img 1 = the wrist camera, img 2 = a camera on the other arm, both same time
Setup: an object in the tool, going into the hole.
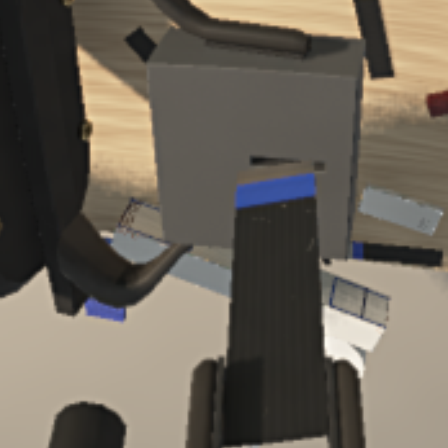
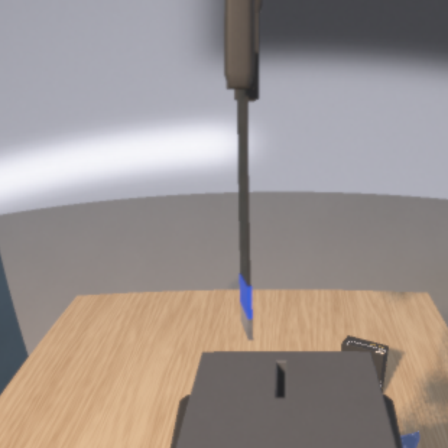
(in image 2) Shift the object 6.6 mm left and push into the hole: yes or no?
No. That move goes the wrong way. Tilt the object's tail end 9.4° toward the camera, pivoting on its tip. Roll it 11.4° clockwise, as seen from its tail end. Shift the object 6.6 mm right. Then slide it straight in.
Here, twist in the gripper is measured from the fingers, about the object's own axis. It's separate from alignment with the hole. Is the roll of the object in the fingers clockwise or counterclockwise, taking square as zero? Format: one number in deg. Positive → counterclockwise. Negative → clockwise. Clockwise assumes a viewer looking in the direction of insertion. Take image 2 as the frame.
11.4
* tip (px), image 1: [275, 167]
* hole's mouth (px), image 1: [288, 164]
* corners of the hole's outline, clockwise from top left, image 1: [251, 157], [325, 163], [325, 172], [251, 165]
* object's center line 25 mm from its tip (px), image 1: [275, 266]
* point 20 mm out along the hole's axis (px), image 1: [268, 232]
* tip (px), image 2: [246, 329]
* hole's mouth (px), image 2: [281, 378]
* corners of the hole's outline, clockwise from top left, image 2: [277, 361], [285, 361], [285, 397], [276, 397]
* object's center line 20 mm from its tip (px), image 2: [243, 226]
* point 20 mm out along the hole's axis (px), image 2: [280, 288]
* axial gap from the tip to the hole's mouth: 11.5 mm
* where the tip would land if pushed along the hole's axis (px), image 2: [249, 379]
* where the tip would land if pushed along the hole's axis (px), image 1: [286, 132]
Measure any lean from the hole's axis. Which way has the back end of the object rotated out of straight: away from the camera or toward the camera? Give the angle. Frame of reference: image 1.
Toward the camera, 2.3°
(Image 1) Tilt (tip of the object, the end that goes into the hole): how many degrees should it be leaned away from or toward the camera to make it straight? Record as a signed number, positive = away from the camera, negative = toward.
-2.3°
